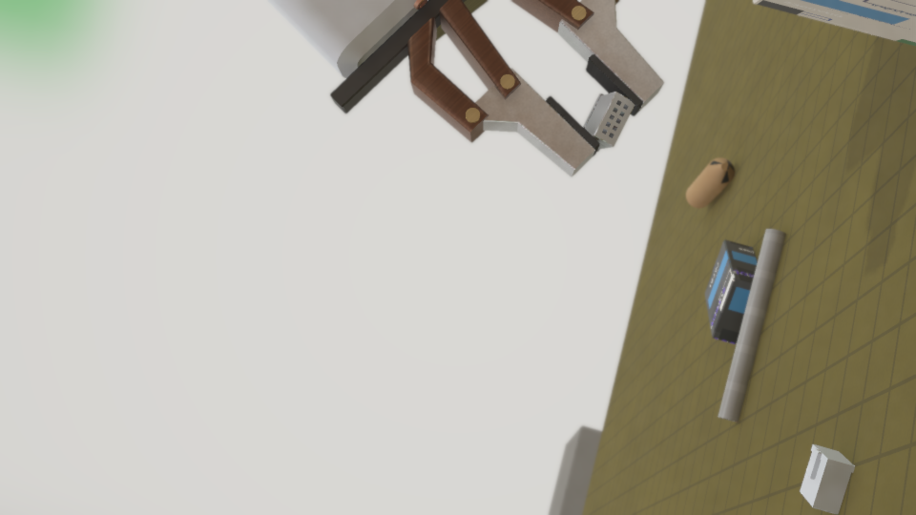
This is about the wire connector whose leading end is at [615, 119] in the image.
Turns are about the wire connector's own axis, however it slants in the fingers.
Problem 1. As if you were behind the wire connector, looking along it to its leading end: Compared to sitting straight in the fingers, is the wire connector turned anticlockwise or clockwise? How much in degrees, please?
Clockwise, 18 deg
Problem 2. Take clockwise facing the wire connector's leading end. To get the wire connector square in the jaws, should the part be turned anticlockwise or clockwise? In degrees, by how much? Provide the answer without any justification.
Clockwise, 18 deg
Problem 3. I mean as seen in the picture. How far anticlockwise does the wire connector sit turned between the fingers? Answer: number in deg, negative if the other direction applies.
18
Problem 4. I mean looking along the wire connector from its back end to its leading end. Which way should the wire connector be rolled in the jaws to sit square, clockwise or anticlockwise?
Anticlockwise
